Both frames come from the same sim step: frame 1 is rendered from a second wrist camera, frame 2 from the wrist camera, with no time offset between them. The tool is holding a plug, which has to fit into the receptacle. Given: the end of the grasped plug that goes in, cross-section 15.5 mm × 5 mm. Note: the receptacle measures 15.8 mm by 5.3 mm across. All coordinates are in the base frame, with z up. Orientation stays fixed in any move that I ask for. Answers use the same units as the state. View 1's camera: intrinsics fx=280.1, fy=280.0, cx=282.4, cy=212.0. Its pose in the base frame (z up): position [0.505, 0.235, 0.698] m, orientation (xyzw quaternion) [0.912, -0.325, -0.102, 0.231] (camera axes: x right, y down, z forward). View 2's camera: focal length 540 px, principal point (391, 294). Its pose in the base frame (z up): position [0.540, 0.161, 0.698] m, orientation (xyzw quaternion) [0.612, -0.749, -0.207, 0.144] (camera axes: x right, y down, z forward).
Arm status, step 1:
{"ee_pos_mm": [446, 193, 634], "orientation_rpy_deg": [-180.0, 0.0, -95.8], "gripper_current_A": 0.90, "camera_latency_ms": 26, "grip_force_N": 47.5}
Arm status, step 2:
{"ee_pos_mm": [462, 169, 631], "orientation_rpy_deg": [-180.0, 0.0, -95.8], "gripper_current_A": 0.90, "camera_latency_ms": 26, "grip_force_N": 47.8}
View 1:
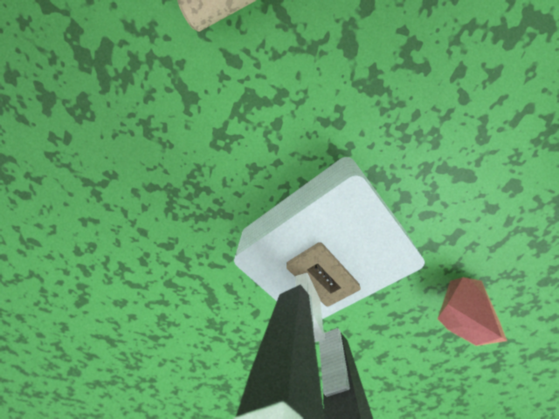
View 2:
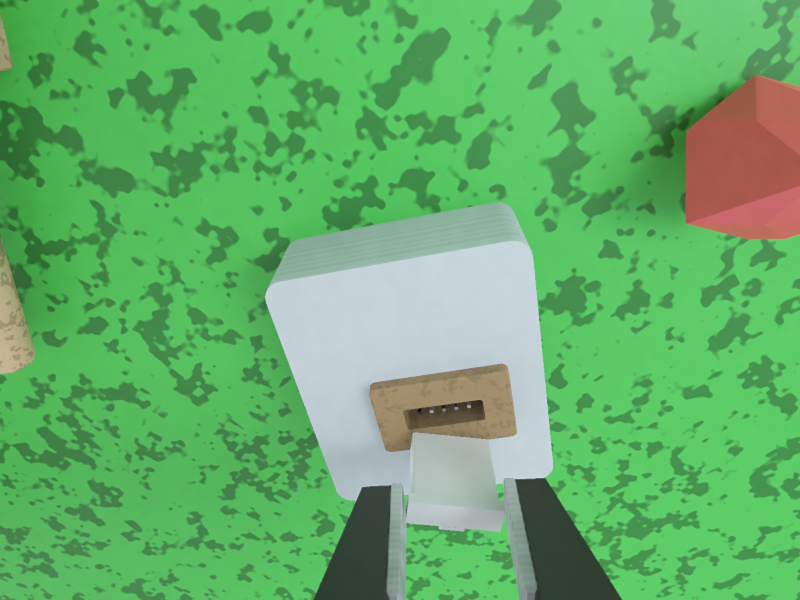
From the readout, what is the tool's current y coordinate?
169
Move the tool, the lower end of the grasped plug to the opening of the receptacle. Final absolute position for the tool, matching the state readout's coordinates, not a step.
[470, 169, 631]
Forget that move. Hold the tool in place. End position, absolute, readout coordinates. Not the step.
[462, 169, 631]
